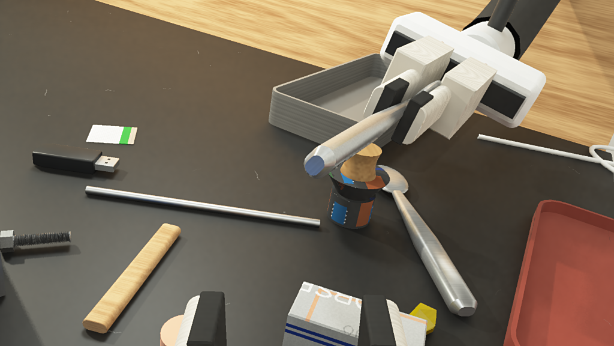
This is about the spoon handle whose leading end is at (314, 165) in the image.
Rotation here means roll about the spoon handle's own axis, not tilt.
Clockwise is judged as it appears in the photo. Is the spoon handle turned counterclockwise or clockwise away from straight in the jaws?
Clockwise

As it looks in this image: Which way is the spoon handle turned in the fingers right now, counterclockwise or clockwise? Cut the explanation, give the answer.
Clockwise

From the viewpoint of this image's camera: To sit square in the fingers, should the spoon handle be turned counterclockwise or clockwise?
Counterclockwise
